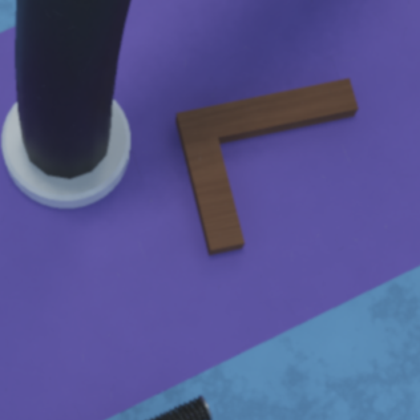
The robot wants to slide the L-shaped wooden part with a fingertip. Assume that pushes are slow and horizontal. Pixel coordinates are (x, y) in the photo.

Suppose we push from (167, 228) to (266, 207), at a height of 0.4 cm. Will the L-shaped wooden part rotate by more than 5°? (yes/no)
yes
